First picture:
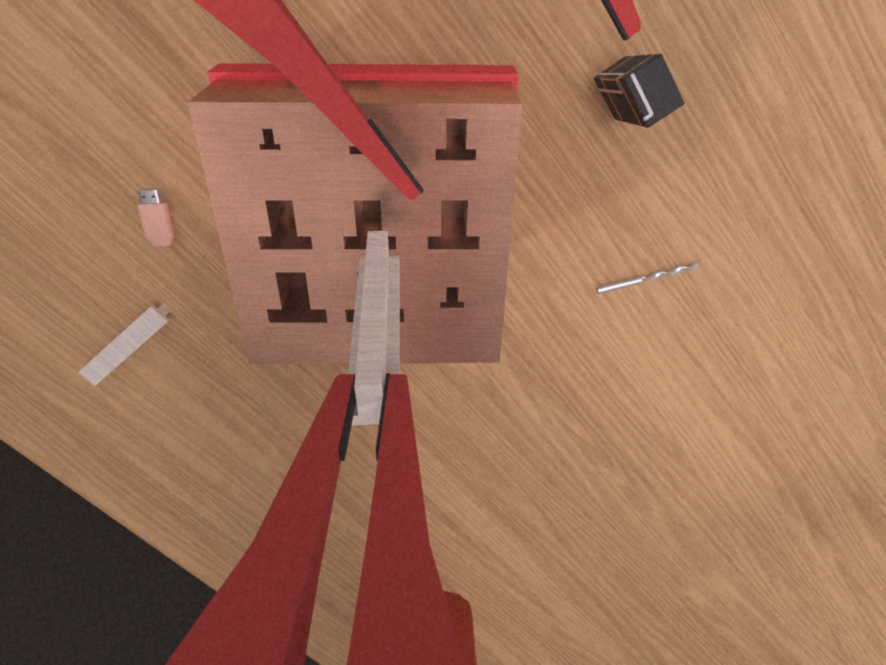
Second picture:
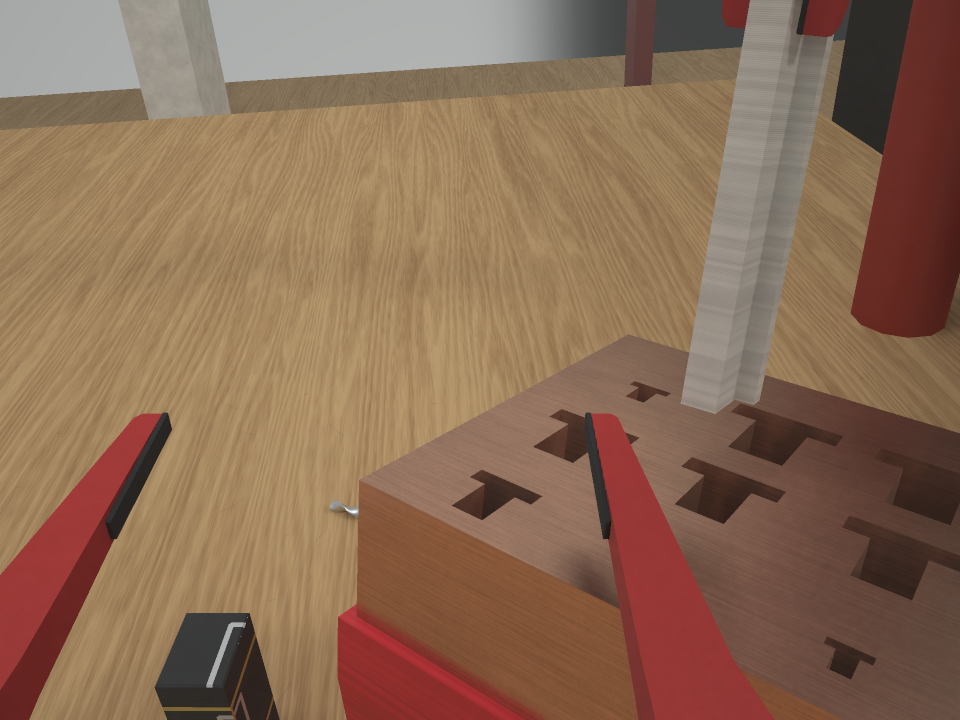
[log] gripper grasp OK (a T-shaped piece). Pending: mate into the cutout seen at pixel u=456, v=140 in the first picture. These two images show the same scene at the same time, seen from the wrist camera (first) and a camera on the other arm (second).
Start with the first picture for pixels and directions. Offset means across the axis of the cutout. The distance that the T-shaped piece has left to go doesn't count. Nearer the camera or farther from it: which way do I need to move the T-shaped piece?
Nearer the camera.
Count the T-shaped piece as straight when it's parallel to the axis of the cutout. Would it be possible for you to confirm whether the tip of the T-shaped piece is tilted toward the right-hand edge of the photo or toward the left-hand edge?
It is tilted toward the left-hand edge.
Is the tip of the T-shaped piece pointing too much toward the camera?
Yes
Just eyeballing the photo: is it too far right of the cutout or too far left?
It's too far left.
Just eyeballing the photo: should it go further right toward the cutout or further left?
It should go further right.
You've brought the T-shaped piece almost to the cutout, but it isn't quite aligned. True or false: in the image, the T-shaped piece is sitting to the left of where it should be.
True
